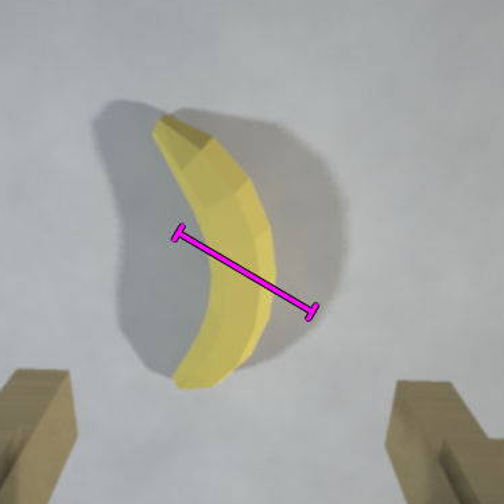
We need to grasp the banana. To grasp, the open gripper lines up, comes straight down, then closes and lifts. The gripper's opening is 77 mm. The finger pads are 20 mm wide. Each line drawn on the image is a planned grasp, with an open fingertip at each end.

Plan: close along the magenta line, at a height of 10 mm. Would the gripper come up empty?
No.
